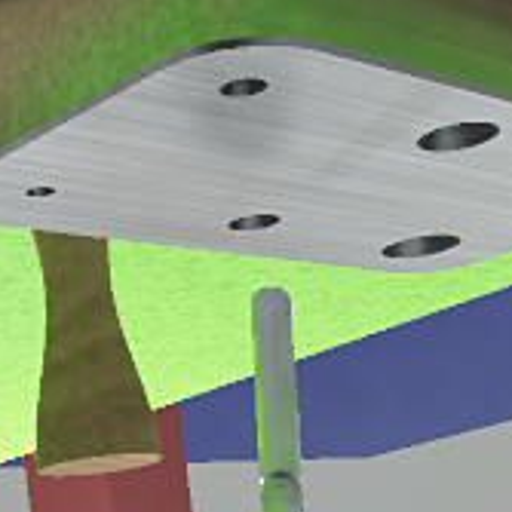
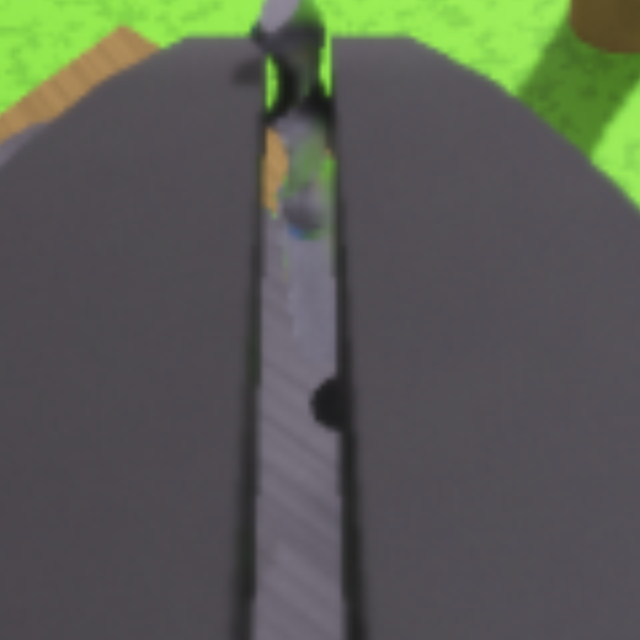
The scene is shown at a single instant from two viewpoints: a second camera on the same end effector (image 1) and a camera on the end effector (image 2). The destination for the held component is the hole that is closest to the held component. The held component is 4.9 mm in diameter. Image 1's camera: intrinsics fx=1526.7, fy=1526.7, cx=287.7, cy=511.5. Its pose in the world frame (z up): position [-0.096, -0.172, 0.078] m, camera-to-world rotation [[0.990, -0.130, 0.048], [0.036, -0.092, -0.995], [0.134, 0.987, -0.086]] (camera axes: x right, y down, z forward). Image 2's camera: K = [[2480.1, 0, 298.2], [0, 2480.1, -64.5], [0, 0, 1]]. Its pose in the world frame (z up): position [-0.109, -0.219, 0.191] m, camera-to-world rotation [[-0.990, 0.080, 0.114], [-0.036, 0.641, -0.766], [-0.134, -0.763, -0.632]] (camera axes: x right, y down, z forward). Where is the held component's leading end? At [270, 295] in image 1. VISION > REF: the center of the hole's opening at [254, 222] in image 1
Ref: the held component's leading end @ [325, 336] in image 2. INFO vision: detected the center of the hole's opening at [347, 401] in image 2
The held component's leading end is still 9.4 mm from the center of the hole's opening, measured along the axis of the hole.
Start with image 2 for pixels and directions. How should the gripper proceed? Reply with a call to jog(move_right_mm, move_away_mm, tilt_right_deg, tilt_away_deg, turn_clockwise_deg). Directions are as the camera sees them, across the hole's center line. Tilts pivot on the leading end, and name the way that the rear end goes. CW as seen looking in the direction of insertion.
jog(0.8, 0.7, -1, 20, 0)

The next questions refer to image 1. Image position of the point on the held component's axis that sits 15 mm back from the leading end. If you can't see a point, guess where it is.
[276, 404]

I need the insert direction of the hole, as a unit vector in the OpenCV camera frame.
[-0.13, -0.99, 0.09]

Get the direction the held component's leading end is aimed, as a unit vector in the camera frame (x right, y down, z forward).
[-0.06, -0.91, 0.41]

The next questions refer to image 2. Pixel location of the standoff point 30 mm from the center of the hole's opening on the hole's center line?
[300, 151]

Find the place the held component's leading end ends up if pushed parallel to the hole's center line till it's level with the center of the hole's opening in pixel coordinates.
[339, 410]

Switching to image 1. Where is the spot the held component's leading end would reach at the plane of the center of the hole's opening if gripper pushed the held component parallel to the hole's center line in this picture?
[259, 220]

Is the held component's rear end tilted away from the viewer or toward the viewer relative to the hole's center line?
toward

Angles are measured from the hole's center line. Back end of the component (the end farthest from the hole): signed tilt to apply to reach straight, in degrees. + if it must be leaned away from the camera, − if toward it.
19°

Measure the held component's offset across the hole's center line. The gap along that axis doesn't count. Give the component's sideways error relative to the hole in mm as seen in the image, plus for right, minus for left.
+1 mm
